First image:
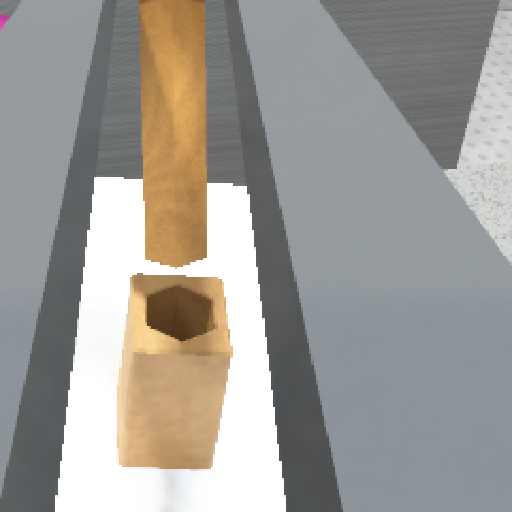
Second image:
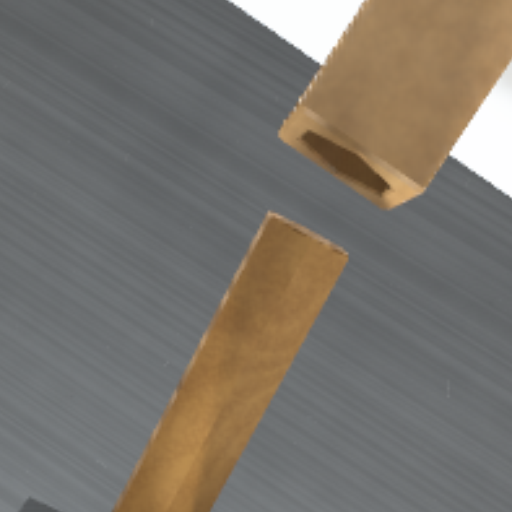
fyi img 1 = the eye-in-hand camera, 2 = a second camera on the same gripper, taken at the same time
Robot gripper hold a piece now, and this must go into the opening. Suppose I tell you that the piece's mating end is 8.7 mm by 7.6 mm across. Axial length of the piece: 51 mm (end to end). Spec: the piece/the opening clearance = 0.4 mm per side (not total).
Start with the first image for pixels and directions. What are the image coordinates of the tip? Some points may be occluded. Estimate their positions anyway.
[175, 251]
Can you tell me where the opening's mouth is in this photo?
[180, 311]
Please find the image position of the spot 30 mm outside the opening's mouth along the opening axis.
[210, 102]
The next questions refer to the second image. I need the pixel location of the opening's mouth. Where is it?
[345, 164]
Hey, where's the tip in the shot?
[308, 232]
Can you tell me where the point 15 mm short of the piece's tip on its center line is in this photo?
[227, 385]
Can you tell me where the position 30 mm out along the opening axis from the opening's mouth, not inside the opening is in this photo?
[145, 468]
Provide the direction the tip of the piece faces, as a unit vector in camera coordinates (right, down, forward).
[0.44, -0.84, -0.33]
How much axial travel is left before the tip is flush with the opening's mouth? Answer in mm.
5.5 mm
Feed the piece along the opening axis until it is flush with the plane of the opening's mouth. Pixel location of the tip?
[345, 177]
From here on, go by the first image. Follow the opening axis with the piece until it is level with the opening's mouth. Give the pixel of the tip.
[170, 286]
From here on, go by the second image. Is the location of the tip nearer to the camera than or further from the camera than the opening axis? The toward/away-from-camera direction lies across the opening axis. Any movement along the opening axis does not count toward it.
further
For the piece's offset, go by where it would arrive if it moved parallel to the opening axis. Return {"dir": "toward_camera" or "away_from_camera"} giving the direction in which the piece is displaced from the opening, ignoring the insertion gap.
{"dir": "away_from_camera"}
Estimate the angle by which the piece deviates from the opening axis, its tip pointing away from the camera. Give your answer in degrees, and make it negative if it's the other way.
-13
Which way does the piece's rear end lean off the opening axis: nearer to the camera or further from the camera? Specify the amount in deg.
13° further
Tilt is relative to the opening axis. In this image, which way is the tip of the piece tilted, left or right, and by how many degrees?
Left, 5 degrees
